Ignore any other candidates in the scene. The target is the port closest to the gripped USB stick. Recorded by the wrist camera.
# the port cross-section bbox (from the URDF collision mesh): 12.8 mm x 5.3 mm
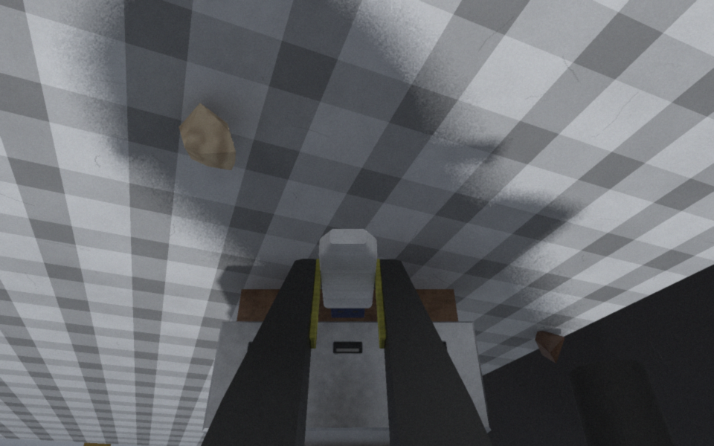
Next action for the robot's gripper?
It's lined up and straight, so slide it straight in.
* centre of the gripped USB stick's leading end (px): (347, 312)
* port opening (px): (347, 347)
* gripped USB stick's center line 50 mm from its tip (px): (348, 237)
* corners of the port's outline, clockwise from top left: (333, 341), (362, 341), (362, 353), (332, 353)
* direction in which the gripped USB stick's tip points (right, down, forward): [-0.02, 0.58, 0.82]
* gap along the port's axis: 36.7 mm
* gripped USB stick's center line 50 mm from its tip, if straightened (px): (348, 237)
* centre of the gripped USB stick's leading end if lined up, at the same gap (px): (347, 312)
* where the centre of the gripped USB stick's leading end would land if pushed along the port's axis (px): (347, 347)
